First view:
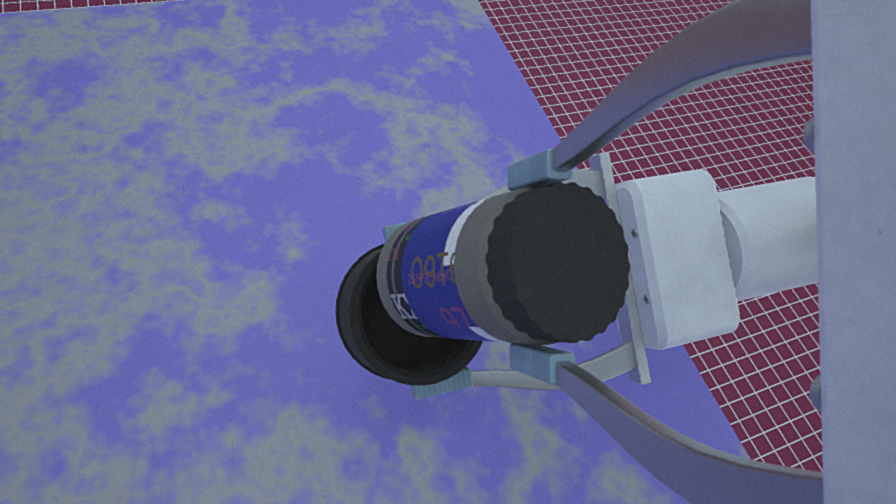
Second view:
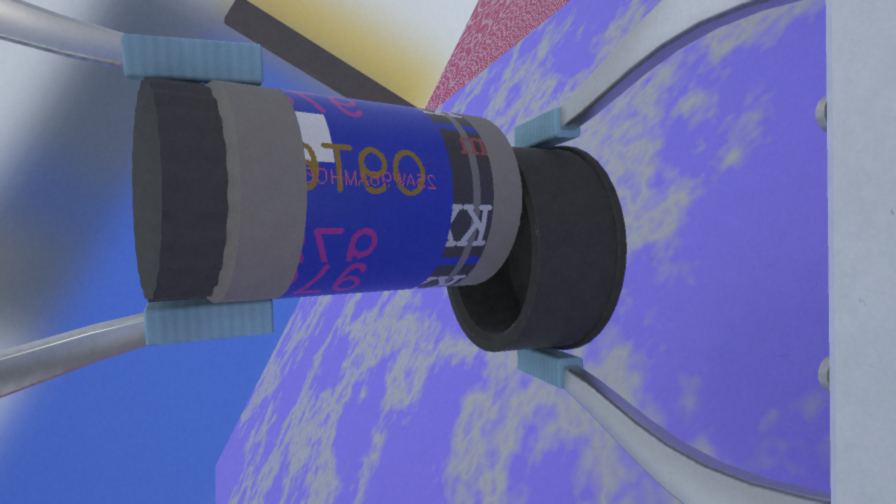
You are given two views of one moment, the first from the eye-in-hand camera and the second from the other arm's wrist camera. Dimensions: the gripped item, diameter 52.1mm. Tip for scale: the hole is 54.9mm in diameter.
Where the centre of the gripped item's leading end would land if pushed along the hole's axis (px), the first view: (424, 277)
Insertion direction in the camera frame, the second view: [0.92, -0.01, 0.40]
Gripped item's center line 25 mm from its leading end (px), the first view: (458, 273)
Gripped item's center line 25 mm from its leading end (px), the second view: (400, 199)
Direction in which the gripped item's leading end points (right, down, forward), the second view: [0.83, -0.03, 0.56]
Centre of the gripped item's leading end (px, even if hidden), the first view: (428, 277)
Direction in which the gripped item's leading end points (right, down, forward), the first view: [-0.51, 0.09, 0.86]
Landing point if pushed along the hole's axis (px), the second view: (487, 202)
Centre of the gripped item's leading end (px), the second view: (470, 201)
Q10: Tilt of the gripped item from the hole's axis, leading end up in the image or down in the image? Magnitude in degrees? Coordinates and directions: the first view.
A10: 1 degree down
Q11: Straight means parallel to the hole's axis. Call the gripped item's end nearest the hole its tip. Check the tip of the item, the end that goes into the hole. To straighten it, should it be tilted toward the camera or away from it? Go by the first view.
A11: Away from it
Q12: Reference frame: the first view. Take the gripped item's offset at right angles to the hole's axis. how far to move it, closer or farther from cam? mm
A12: closer, 0.8 mm
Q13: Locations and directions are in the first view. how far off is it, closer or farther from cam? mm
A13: farther, 0.8 mm
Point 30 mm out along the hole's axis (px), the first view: (445, 313)
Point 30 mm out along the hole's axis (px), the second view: (394, 250)
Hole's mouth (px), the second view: (482, 249)
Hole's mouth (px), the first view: (422, 311)
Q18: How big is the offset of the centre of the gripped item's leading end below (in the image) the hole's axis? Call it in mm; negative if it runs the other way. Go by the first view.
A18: -15.3
